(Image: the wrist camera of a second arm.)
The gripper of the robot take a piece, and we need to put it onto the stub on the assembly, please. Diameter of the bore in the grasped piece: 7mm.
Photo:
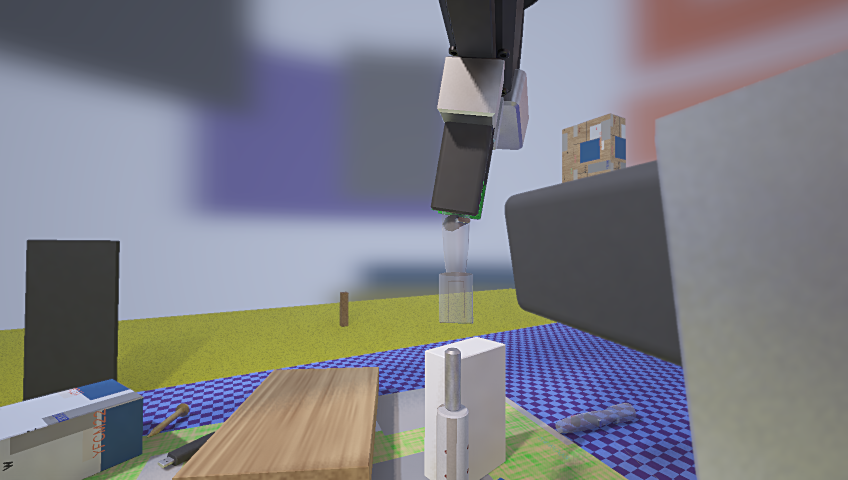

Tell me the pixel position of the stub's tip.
(452, 349)

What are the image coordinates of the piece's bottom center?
(456, 322)

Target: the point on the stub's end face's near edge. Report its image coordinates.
(452, 351)

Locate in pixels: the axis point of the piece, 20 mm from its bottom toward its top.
(455, 275)

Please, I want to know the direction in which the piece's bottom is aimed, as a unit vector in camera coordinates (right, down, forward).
[-0.02, 0.97, -0.22]

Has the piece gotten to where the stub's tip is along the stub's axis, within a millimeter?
no

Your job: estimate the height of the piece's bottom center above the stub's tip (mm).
8

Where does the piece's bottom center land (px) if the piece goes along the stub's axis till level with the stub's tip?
(456, 342)

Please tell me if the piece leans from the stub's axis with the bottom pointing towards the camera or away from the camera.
towards

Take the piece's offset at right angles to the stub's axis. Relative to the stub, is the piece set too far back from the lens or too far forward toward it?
Too far back from the lens, 10 mm.

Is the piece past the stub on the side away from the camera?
Yes

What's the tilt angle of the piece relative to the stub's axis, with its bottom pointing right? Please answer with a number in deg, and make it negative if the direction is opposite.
1

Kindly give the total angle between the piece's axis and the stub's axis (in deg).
12
